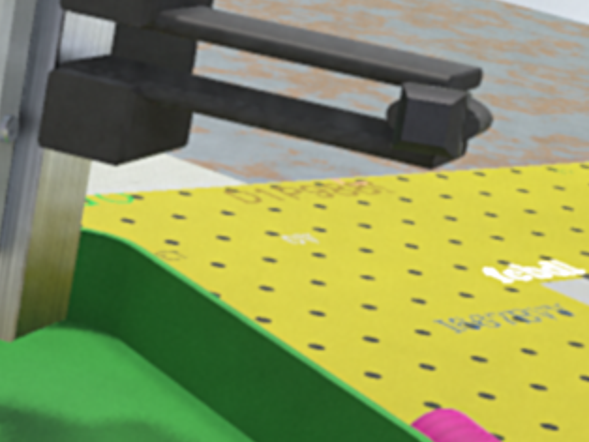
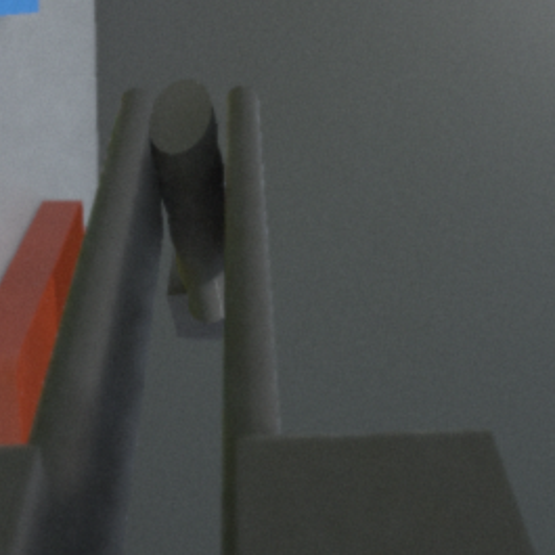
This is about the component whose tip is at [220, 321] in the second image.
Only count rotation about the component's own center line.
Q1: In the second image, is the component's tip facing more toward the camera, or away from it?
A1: away

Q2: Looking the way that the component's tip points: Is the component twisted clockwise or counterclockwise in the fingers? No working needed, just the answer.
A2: clockwise

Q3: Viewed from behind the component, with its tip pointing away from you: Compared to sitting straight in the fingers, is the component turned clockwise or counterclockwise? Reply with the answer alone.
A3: clockwise
